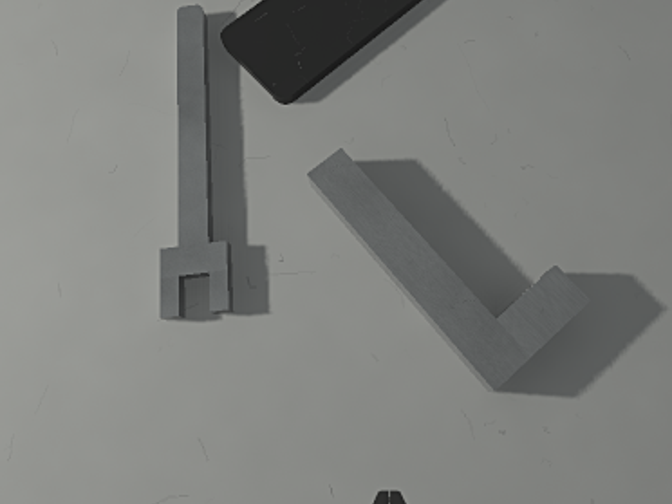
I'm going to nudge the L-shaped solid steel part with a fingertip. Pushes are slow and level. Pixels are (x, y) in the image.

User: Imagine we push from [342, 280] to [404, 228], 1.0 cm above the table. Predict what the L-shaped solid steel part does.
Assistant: It slides, and turns clockwise by about 15° (seen from above).
